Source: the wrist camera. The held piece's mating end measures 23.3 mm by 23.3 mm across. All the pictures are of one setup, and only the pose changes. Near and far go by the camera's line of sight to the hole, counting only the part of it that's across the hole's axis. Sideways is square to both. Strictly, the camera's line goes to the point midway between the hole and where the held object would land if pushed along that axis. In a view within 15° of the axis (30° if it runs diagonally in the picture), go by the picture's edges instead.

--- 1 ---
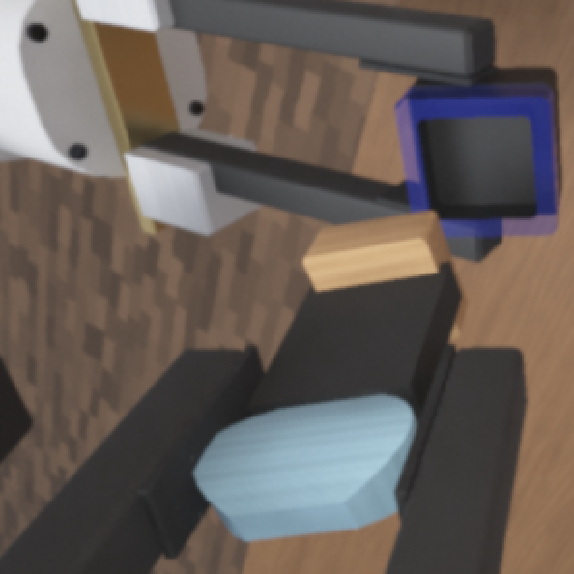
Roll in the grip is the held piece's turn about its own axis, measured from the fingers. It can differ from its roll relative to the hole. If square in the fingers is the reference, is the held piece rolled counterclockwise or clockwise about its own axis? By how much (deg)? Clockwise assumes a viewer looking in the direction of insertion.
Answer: Counterclockwise, 9°
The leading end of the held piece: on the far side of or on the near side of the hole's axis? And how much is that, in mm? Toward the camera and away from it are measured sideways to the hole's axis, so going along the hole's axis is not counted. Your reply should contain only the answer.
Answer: Far side, 15.9 mm
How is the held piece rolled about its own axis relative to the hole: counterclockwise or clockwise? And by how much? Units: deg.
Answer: Counterclockwise, 9°
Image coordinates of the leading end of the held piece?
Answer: [397, 265]
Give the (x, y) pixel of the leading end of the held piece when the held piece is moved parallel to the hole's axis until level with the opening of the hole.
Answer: [423, 214]

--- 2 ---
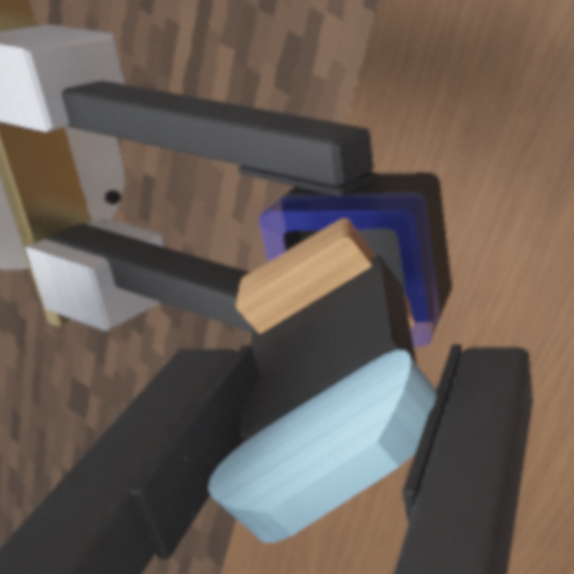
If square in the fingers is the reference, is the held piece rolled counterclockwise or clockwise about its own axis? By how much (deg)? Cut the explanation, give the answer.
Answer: Counterclockwise, 25°
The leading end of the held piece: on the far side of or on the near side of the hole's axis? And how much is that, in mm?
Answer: Near side, 2.8 mm
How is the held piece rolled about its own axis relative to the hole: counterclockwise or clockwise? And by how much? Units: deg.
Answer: Counterclockwise, 25°
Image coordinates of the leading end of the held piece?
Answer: [328, 289]
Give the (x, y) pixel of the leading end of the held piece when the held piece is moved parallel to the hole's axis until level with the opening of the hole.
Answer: [345, 266]

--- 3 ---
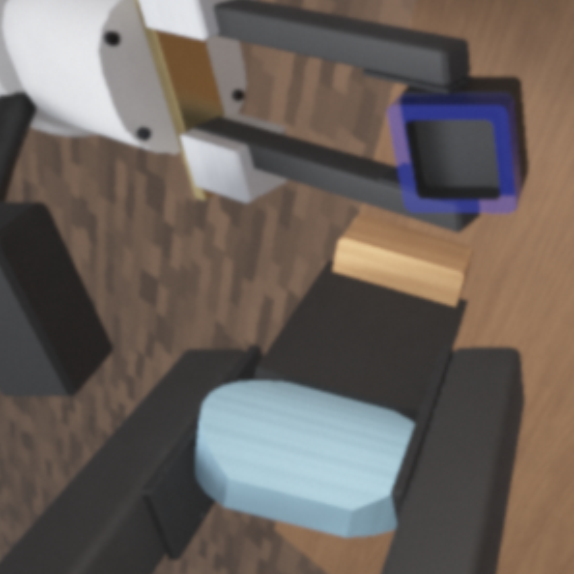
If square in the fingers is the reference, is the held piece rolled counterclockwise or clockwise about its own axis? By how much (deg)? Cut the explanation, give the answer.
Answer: Clockwise, 20°
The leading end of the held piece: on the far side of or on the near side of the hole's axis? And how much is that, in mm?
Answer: Near side, 6.2 mm
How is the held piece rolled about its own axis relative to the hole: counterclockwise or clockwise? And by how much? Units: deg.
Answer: Clockwise, 20°
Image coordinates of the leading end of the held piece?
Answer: [405, 276]
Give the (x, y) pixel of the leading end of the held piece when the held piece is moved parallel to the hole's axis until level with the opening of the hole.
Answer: [472, 149]

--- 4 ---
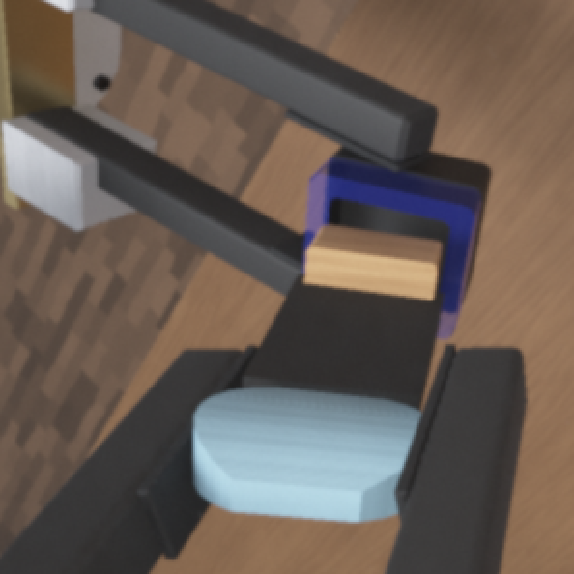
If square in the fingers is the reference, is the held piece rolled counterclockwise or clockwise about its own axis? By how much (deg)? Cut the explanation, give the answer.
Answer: Clockwise, 14°
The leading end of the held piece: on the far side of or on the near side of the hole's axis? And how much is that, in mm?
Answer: Far side, 2.0 mm
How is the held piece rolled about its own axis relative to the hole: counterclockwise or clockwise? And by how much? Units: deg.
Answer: Counterclockwise, 1°
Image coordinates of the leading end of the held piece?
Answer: [378, 282]
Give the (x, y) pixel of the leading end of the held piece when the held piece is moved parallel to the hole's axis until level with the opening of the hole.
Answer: [384, 270]

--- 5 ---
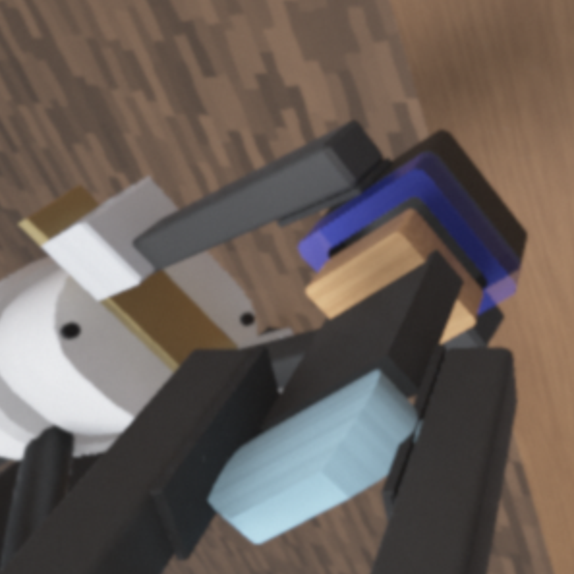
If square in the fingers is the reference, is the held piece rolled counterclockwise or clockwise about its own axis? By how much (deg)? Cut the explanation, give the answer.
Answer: Counterclockwise, 32°
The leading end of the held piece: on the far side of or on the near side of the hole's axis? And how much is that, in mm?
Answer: Far side, 0.3 mm
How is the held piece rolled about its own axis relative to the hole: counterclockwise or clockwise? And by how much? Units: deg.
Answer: 0°
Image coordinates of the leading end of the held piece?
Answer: [406, 276]
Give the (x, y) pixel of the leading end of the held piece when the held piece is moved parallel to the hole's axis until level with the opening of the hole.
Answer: [409, 270]

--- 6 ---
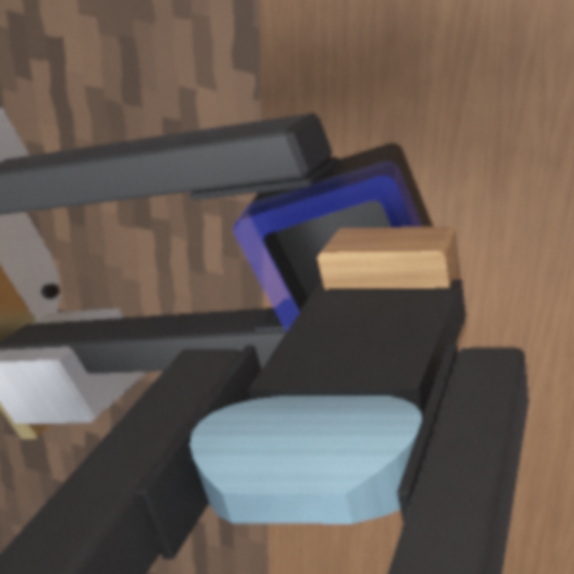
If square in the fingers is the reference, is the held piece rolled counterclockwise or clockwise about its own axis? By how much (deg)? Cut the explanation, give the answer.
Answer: 0°
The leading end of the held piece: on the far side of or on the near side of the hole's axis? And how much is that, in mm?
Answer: Near side, 3.6 mm
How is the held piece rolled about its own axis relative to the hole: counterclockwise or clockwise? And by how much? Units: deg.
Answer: Clockwise, 13°
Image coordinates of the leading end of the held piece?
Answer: [405, 276]
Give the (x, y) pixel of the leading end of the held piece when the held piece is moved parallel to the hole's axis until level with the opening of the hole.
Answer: [406, 264]

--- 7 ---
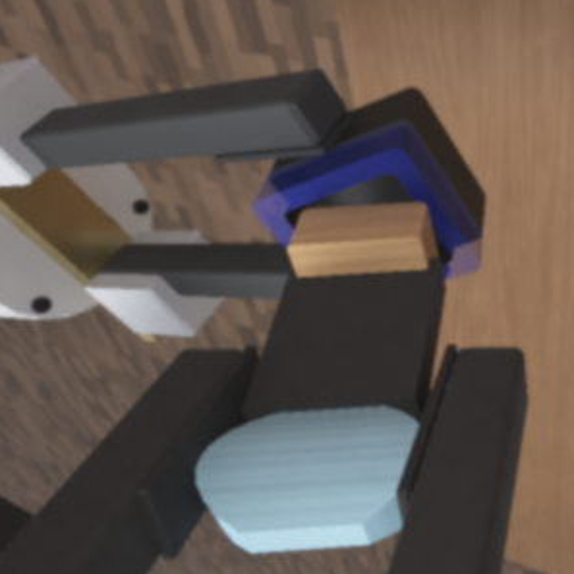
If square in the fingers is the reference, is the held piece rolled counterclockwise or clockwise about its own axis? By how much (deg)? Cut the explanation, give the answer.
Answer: Clockwise, 1°
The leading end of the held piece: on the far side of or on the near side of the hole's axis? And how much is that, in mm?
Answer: Far side, 0.7 mm
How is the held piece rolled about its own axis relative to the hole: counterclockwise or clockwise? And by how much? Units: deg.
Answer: Clockwise, 20°
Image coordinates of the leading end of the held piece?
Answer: [377, 249]
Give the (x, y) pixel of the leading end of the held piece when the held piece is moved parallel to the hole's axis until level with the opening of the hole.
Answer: [379, 242]
